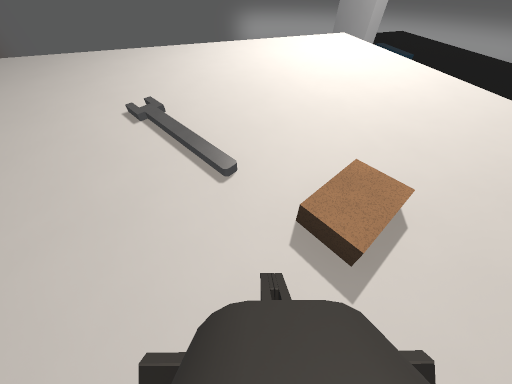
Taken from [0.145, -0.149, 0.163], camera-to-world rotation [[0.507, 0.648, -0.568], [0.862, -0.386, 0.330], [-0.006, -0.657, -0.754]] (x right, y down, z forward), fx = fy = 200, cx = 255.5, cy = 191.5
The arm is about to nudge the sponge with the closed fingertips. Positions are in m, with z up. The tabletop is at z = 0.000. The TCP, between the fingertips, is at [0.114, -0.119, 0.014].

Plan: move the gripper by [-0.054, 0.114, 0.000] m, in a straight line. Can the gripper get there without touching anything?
No

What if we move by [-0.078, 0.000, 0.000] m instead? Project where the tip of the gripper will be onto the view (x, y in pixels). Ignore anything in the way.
[224, 208]

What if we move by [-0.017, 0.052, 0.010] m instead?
[315, 228]

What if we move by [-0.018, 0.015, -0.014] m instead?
[272, 262]

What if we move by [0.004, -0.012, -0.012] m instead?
[259, 306]

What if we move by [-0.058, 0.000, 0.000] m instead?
[234, 225]
